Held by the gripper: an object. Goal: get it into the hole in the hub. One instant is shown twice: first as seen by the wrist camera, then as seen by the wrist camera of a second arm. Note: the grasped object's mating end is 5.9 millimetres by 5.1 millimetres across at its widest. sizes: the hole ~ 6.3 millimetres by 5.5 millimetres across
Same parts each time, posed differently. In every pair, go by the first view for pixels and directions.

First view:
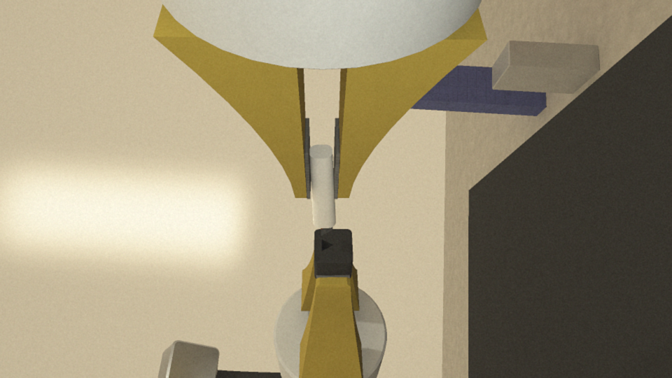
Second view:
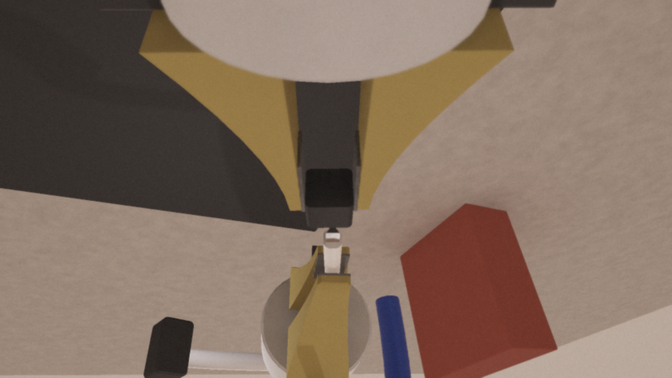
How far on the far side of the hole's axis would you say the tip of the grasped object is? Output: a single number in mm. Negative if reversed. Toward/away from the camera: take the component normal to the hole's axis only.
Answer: 1.2
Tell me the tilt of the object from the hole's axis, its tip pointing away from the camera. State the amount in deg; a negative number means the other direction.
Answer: 0
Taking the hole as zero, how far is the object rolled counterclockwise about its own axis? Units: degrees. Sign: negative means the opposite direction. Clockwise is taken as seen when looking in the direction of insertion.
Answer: 0

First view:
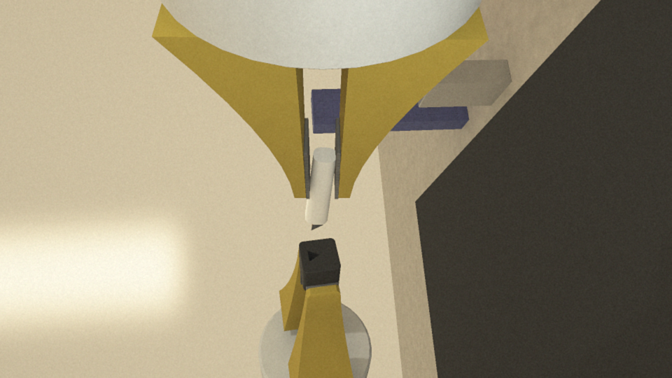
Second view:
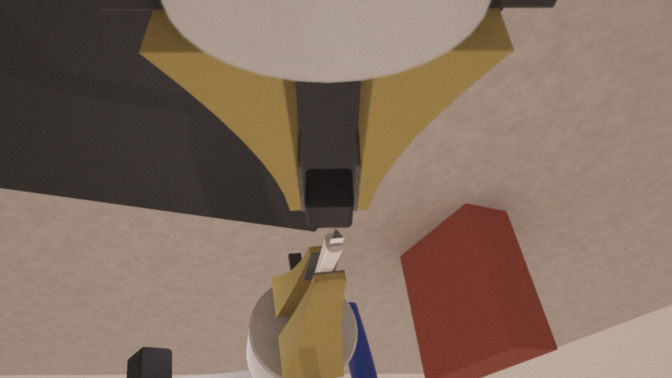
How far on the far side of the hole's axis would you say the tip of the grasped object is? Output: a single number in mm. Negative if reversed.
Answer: 3.4
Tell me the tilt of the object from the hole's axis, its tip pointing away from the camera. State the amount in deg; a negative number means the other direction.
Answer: 9
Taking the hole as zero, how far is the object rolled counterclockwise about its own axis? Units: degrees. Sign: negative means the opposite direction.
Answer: -10

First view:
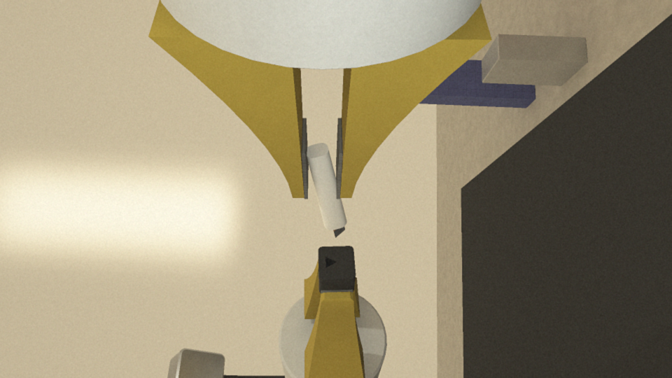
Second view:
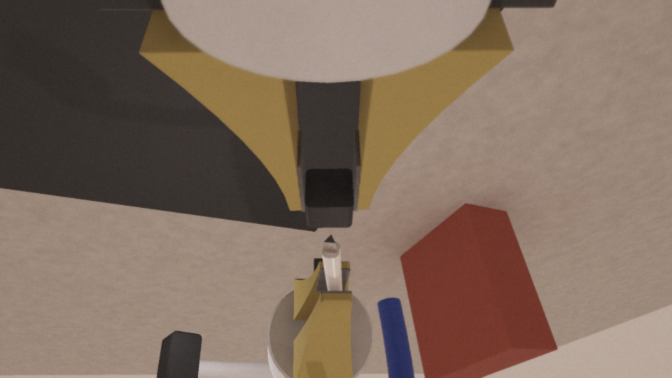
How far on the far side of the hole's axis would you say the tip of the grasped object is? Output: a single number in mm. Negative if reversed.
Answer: 0.4
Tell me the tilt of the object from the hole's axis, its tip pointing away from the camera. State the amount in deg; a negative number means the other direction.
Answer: -2
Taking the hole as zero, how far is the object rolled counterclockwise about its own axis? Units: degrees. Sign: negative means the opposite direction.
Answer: 10

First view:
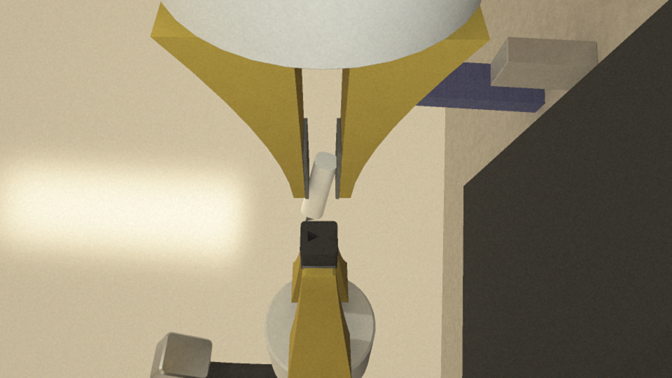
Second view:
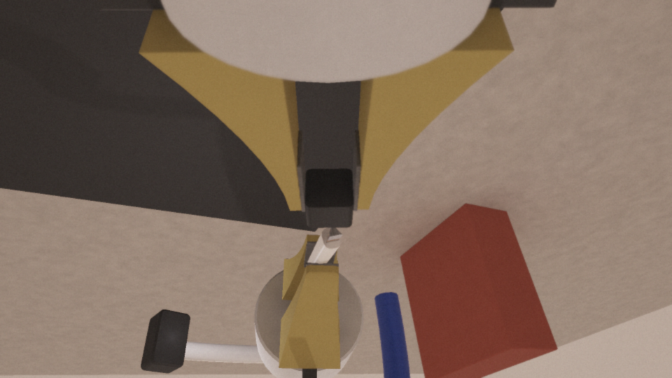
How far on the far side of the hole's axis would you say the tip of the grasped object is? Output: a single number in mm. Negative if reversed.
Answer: 2.3
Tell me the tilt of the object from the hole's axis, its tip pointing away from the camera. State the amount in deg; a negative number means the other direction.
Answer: 12
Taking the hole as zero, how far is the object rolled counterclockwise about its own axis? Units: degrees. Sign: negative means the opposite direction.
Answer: -16

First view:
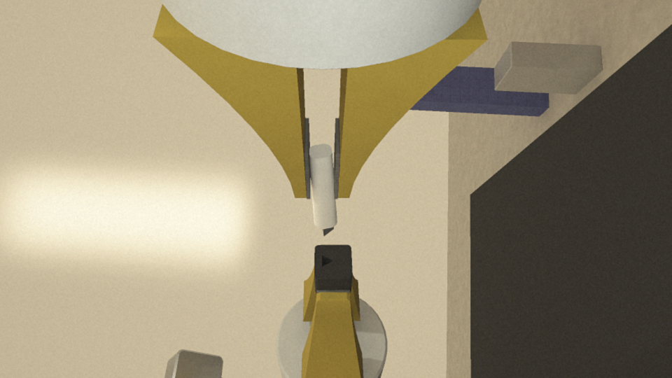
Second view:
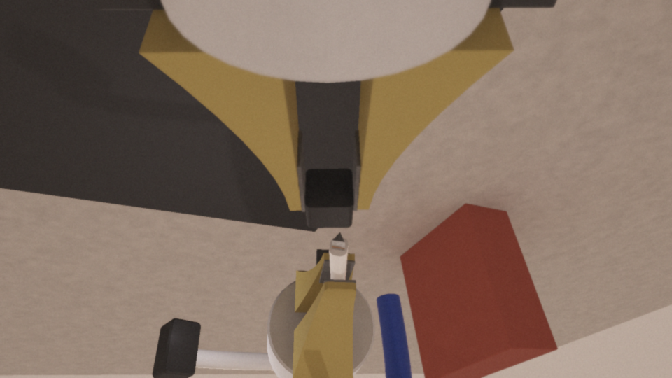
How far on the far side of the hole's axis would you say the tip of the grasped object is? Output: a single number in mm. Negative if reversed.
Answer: 4.0
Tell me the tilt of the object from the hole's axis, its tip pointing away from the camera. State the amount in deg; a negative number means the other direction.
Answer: 0
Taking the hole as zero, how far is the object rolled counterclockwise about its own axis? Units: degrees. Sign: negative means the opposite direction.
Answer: 11
